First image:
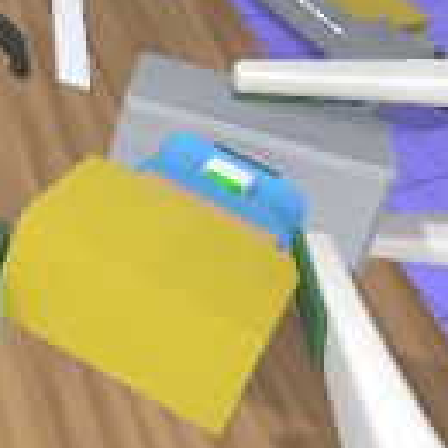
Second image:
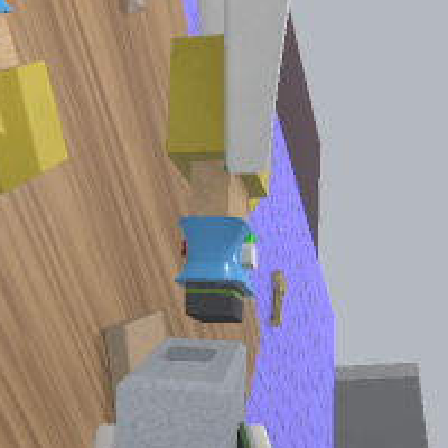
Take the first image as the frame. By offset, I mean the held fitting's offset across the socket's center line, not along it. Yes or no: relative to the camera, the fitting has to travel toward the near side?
No
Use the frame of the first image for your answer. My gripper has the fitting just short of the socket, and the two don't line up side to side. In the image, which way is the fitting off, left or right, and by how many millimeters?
Right, 2 mm
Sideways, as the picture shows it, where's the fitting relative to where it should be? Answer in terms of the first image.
Too far right
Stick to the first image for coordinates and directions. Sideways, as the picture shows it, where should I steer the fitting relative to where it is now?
Further left
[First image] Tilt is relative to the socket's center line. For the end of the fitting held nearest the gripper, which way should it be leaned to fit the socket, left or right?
right
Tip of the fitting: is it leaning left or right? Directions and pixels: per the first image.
Right.
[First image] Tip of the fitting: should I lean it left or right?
Left.
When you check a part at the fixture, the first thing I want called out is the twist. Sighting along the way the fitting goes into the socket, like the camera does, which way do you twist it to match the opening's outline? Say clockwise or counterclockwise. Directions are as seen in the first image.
counterclockwise
